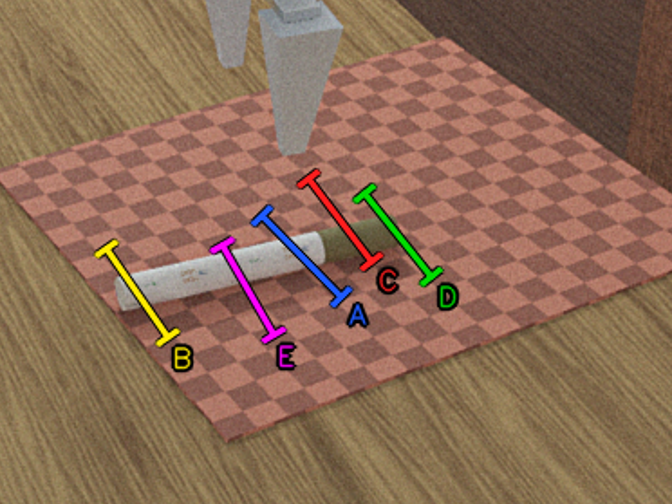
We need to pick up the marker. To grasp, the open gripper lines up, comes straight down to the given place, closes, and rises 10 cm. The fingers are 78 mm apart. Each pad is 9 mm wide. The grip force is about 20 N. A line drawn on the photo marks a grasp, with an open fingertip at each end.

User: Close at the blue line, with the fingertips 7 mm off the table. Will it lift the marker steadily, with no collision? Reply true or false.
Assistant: true
